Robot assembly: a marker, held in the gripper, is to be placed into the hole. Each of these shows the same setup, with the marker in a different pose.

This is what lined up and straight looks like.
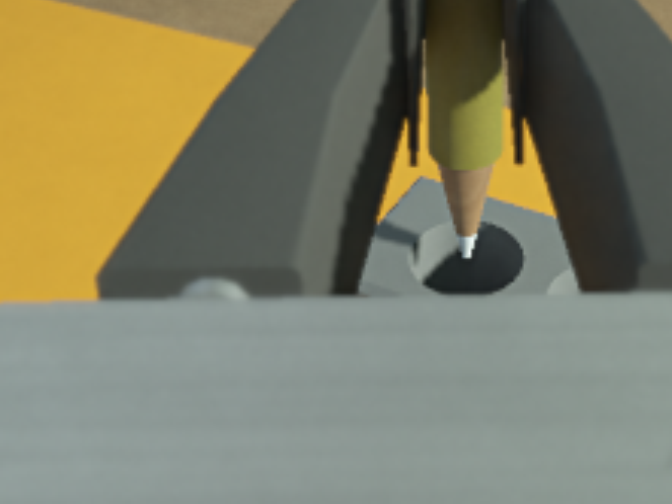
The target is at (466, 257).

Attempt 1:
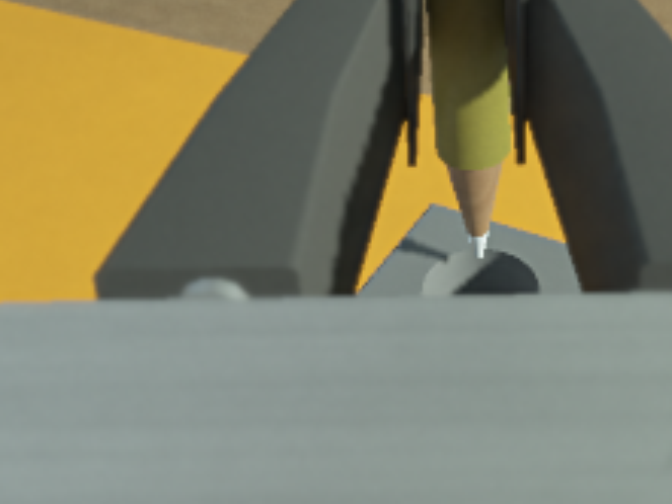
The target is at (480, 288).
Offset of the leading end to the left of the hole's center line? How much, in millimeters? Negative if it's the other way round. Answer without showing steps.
+0.1

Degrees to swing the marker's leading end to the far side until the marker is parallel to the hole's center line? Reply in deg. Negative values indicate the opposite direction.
0
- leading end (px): (479, 256)
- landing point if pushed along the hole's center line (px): (479, 267)

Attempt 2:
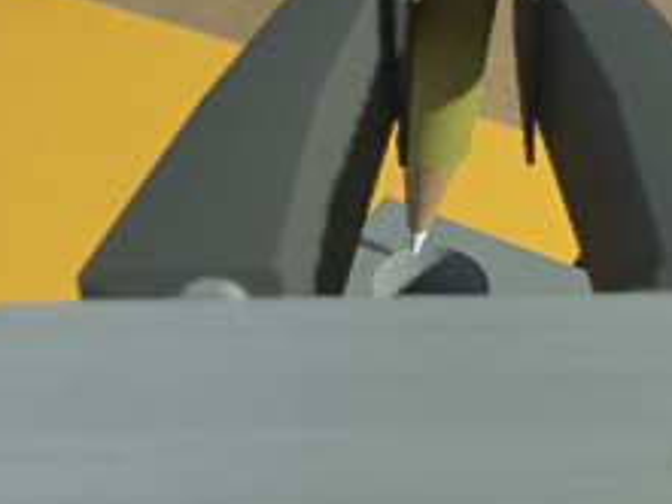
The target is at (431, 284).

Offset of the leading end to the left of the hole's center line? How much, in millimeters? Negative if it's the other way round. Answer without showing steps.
+3.2

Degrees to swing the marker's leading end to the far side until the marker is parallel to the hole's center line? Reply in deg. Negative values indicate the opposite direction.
0
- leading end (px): (413, 251)
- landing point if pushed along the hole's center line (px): (412, 262)

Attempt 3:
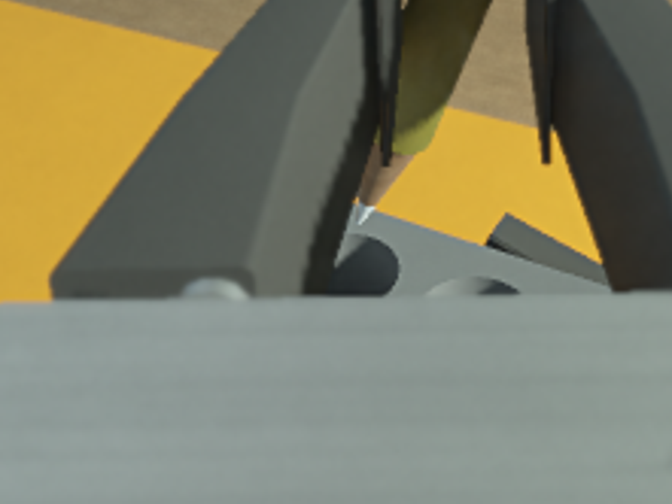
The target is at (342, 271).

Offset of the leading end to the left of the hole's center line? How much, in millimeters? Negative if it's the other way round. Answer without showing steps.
-3.1

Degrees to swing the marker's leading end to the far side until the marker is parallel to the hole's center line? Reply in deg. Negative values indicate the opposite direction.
-9
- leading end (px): (358, 221)
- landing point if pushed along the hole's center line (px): (360, 251)

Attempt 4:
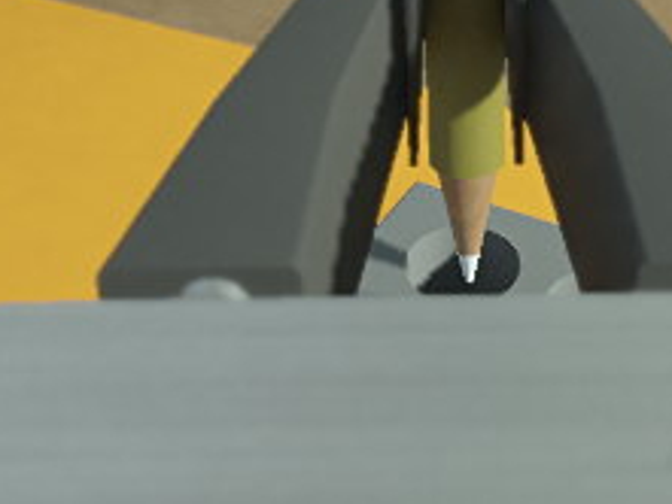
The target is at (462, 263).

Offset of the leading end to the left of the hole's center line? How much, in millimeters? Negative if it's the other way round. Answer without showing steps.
-1.0

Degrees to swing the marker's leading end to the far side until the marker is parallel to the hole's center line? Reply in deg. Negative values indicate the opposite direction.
+7
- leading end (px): (469, 280)
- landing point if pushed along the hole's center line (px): (469, 284)

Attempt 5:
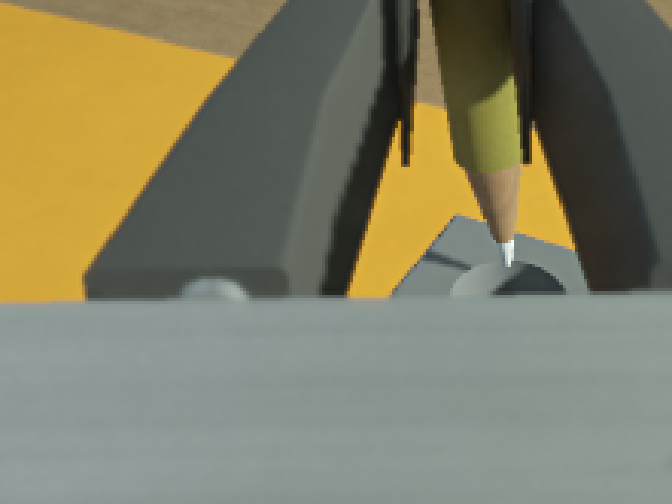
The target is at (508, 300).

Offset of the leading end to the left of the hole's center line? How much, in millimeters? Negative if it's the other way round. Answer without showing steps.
+0.2

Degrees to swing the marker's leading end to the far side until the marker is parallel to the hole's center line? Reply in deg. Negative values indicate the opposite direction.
+2
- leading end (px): (507, 264)
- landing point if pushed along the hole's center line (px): (507, 280)

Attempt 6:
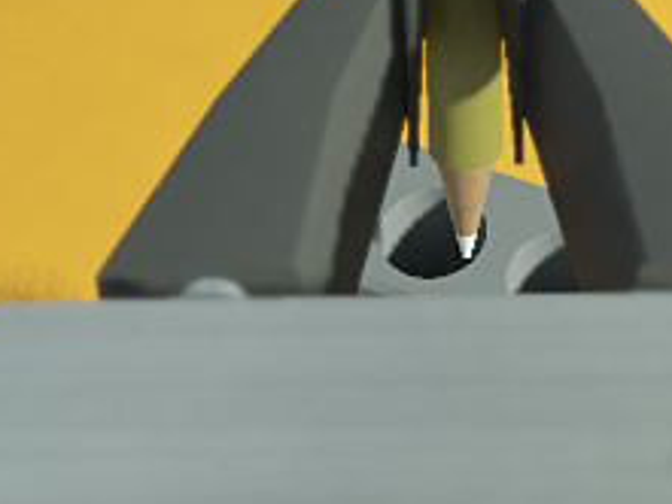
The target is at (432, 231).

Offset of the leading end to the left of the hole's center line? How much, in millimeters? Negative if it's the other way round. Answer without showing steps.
-5.1

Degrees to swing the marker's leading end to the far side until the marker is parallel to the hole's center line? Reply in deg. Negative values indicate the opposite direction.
+13
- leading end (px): (466, 256)
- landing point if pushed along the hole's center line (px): (468, 271)

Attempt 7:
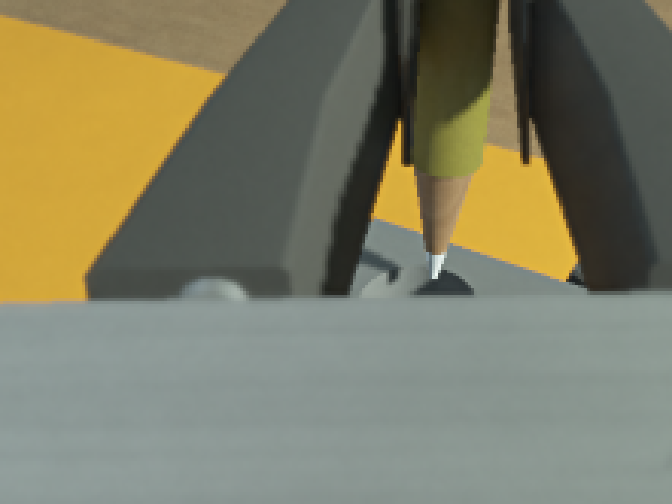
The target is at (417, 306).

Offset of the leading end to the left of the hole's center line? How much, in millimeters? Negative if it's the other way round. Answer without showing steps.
-2.4

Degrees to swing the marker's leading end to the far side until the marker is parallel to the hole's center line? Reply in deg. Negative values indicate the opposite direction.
+5
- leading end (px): (432, 277)
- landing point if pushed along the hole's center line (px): (432, 283)
